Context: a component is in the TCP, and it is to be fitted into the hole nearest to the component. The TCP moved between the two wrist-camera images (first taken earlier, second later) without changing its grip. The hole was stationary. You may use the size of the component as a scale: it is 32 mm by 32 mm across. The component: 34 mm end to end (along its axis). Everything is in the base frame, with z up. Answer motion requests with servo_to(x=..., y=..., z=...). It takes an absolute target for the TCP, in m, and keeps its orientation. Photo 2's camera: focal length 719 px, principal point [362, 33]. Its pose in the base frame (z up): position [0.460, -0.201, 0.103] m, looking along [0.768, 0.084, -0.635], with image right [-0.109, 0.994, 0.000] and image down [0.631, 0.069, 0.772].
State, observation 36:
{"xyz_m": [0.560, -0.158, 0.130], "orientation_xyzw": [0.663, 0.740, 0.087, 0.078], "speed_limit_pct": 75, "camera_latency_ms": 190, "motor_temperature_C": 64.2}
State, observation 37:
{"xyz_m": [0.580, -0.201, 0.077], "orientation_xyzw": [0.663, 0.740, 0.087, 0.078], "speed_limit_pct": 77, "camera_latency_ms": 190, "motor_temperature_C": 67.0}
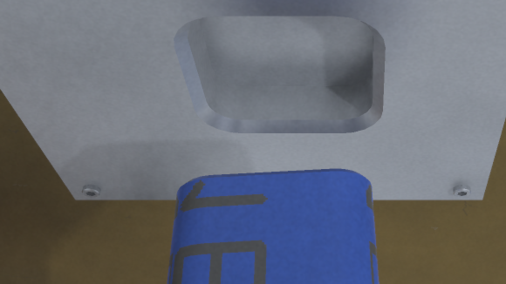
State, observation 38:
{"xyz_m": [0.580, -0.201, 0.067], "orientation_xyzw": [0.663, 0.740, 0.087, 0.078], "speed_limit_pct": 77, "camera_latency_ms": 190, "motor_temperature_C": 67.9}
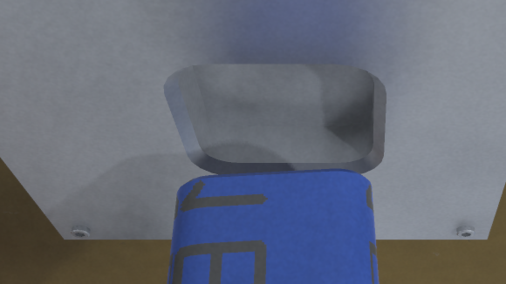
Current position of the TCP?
[0.580, -0.201, 0.067]
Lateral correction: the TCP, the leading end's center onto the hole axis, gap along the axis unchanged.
servo_to(x=0.570, y=-0.202, z=0.067)
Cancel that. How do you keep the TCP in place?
servo_to(x=0.580, y=-0.201, z=0.067)
